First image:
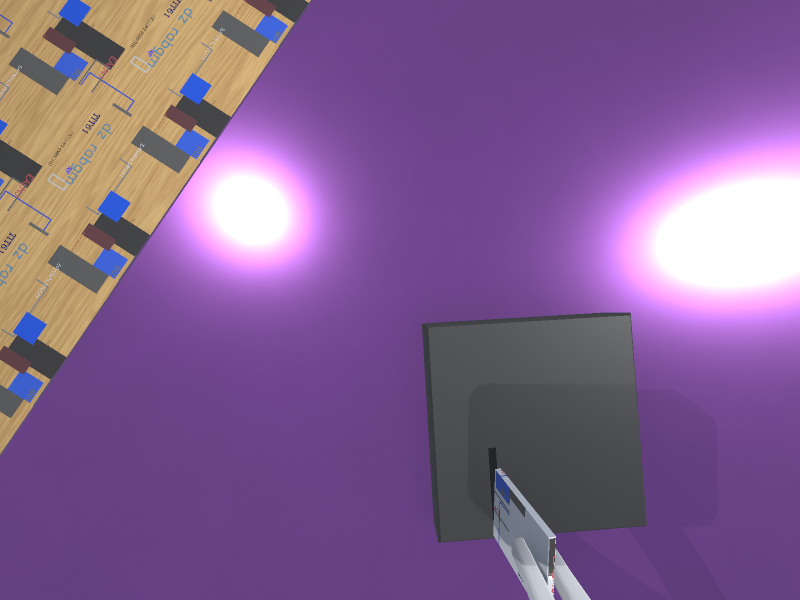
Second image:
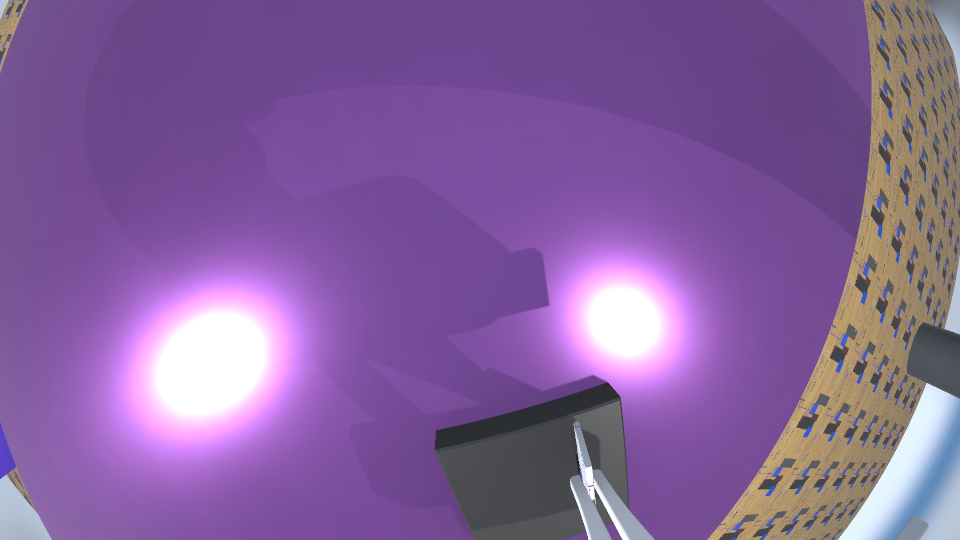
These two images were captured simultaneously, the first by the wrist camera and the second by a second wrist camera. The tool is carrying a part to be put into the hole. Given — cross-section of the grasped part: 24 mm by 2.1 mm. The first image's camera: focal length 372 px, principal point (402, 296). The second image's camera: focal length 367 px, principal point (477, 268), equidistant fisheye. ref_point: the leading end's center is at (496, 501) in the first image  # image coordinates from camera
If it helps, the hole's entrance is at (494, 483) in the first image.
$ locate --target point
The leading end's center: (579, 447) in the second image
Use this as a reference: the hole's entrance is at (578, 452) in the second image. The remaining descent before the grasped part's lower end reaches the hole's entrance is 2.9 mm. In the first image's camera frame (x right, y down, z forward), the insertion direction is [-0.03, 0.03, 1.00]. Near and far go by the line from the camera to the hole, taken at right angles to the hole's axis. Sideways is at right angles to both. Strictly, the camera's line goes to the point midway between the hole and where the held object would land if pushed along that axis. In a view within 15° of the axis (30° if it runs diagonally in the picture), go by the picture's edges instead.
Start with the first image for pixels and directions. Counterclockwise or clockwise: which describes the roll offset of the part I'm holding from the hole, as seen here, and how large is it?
Clockwise, 2°.

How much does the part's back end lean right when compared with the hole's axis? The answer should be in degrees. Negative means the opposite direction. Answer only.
+4

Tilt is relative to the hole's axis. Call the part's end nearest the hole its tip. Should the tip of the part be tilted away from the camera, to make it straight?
Yes

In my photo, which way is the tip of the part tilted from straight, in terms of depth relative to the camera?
Toward the camera

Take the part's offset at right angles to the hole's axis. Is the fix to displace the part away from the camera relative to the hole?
No

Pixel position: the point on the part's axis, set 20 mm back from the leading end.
(526, 545)

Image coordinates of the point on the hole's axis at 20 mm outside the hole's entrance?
(513, 515)

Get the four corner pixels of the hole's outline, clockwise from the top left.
(488, 448), (495, 447), (500, 518), (492, 519)

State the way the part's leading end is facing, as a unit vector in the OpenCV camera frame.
[-0.19, -0.10, 0.98]

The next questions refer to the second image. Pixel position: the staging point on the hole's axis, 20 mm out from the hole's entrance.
(593, 483)

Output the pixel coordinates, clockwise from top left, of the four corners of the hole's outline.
(571, 430), (577, 428), (584, 471), (578, 473)

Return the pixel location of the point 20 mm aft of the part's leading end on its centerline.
(586, 475)

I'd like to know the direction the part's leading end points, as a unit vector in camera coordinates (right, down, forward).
[0.12, -0.05, 0.99]

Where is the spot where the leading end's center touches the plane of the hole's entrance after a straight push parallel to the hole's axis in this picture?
(577, 443)

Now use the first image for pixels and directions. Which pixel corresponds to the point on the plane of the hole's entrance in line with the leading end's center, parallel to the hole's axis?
(494, 497)
